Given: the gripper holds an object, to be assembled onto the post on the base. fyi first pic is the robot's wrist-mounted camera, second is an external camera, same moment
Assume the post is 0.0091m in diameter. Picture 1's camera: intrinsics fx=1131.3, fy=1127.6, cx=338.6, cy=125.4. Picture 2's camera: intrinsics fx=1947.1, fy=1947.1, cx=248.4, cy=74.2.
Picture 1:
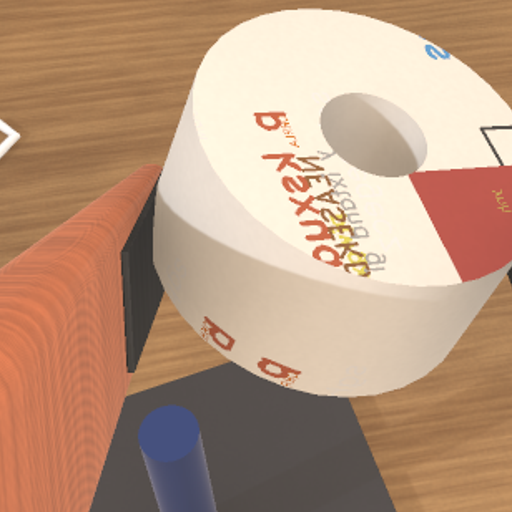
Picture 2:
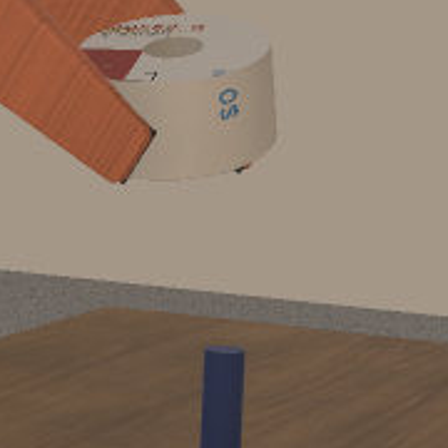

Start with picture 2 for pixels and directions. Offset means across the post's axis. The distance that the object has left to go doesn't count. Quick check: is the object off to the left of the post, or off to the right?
It's off to the left.

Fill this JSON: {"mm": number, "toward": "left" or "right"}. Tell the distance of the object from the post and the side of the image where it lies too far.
{"mm": 11.3, "toward": "left"}

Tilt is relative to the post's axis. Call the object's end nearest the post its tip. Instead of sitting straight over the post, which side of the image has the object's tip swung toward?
Right

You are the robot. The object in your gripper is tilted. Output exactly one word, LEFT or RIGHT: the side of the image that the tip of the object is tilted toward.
RIGHT

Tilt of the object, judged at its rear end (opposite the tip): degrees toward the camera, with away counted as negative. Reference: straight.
19°

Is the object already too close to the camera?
Yes

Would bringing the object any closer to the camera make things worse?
Yes

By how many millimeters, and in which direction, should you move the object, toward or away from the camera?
19.6 mm away from the camera
